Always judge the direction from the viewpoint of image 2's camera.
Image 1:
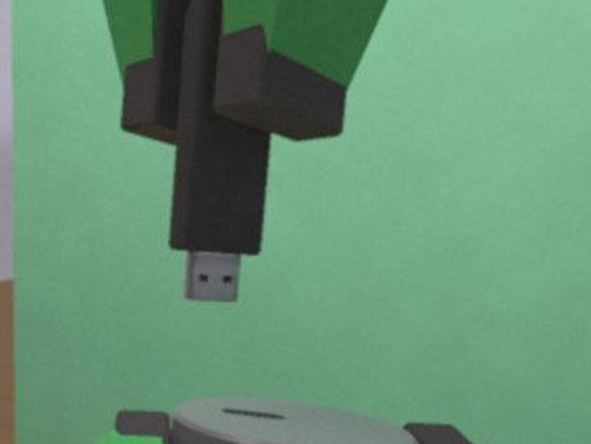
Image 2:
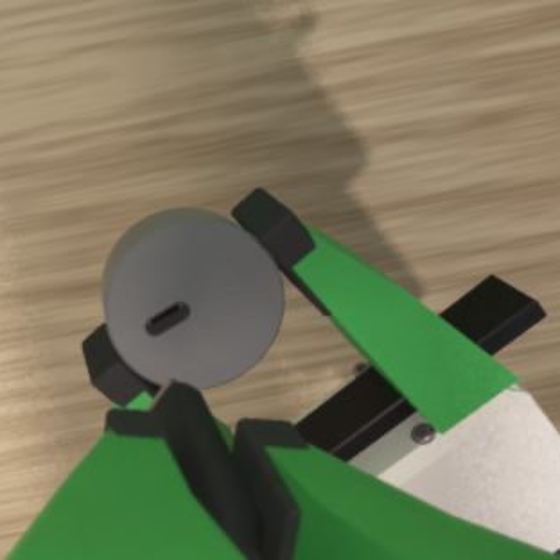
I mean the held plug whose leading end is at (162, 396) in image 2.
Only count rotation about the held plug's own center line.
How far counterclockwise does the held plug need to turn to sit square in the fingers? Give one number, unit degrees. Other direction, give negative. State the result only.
27
